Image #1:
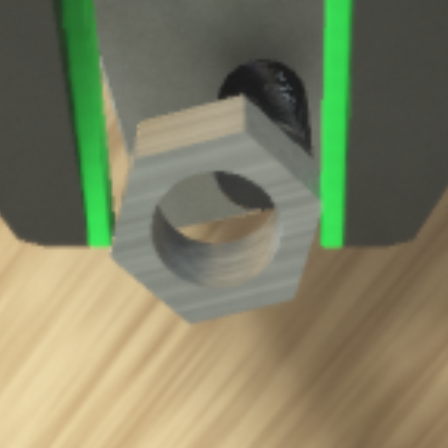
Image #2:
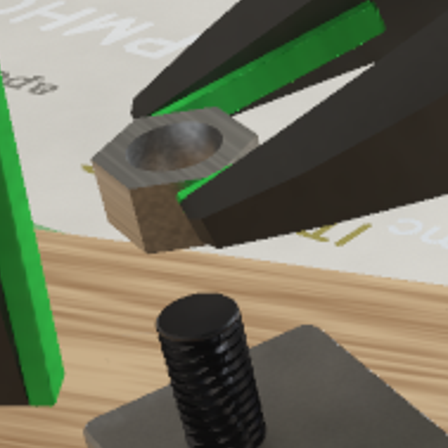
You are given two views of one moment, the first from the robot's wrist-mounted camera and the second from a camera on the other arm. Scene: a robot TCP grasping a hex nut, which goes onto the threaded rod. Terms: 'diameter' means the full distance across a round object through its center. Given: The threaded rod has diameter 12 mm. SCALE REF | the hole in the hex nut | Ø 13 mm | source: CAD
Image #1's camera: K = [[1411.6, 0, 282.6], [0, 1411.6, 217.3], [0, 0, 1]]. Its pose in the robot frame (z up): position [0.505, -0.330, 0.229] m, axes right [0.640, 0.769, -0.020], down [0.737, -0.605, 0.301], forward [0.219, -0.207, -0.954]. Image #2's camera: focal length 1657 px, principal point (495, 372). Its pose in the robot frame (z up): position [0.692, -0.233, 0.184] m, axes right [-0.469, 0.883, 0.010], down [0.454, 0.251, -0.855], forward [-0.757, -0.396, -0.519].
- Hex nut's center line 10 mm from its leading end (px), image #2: (174, 147)
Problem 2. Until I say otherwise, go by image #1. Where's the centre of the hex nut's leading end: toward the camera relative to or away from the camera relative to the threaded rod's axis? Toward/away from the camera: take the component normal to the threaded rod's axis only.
Toward
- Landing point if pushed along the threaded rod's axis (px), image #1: (220, 143)
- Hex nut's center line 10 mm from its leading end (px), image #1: (216, 229)
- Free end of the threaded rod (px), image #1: (261, 166)
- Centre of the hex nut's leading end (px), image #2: (190, 212)
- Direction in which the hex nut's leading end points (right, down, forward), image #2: [0.10, 0.79, 0.60]
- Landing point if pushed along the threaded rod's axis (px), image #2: (209, 292)
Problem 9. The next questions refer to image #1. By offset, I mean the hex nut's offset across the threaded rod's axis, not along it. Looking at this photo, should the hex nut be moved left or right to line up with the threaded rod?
It should be moved right.
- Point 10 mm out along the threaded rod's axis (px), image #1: (261, 202)
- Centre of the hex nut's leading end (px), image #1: (216, 188)
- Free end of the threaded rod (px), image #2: (197, 314)
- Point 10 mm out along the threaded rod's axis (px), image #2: (182, 252)
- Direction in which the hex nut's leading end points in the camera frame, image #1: [-0.04, -0.43, 0.90]
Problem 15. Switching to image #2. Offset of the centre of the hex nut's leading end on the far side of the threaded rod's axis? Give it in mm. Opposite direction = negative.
5.0
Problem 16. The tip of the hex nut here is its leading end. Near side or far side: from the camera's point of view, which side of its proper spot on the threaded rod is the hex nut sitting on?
Far side
